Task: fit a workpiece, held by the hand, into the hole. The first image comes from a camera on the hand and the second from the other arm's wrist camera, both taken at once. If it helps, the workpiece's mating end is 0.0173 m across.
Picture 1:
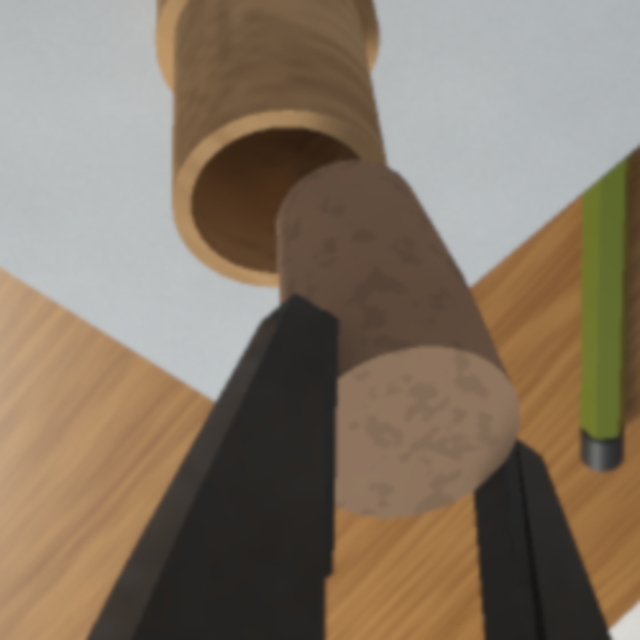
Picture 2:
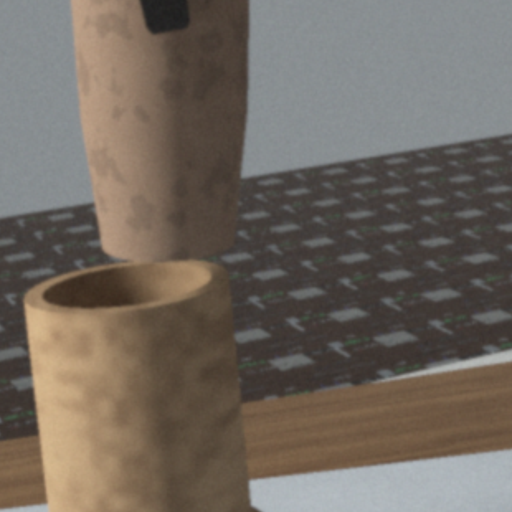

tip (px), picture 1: [347, 219]
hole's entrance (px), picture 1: [282, 201]
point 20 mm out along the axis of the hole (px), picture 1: [295, 343]
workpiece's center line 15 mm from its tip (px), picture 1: [378, 323]
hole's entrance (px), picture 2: [127, 284]
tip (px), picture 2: [168, 243]
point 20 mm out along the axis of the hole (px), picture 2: [107, 102]
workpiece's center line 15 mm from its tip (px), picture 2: [164, 104]
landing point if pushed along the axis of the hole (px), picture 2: [173, 287]
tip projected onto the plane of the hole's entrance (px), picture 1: [343, 188]
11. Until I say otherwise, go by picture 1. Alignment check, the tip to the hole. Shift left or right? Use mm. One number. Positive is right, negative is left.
-6.1
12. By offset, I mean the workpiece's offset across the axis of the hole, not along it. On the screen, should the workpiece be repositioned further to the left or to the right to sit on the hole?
It should be repositioned further to the left.
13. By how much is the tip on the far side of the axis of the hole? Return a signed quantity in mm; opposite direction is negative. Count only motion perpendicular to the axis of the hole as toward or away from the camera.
-0.7
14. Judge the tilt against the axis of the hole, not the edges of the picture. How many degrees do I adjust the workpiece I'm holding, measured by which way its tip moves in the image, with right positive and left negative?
5°
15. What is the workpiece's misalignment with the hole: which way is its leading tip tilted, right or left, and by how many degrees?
Left, 5 degrees
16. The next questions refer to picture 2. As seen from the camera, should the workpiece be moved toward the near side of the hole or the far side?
far
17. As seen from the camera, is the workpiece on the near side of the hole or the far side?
near
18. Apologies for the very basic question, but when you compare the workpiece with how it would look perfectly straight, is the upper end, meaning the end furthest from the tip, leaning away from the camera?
No
